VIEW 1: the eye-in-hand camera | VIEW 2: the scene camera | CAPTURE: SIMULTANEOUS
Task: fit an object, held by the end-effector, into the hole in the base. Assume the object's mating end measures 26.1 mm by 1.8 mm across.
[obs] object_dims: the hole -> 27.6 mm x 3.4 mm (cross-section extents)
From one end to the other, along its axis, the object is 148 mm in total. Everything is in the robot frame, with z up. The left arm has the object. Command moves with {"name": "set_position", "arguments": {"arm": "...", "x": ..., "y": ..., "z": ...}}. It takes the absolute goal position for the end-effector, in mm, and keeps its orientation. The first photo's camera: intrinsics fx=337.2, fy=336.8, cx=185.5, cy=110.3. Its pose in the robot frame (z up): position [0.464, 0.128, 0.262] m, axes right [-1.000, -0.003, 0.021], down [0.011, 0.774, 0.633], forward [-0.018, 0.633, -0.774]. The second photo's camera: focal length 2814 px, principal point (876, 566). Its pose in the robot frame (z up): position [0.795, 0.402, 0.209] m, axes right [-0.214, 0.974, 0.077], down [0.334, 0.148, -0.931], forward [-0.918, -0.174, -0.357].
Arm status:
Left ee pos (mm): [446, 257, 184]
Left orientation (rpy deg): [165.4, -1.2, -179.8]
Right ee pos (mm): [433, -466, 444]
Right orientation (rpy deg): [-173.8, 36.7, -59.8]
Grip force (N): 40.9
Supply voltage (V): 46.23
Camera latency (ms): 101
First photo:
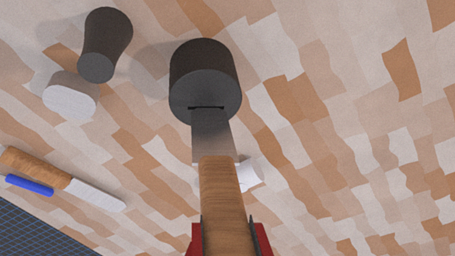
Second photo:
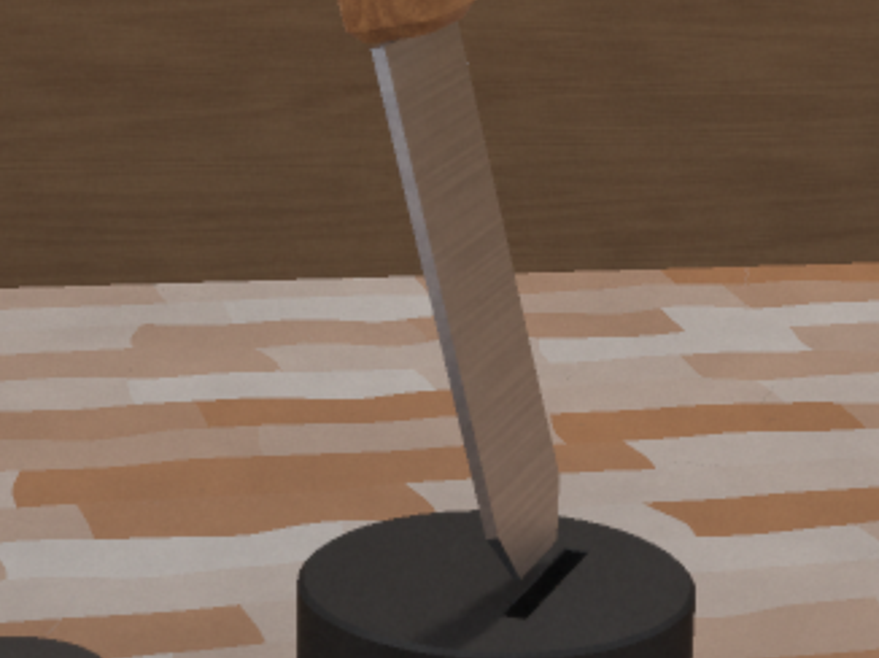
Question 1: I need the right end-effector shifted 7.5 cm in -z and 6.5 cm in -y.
{"name": "set_position", "arguments": {"arm": "right", "x": 433, "y": -531, "z": 369}}
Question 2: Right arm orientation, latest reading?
[-173.8, 36.7, -59.8]
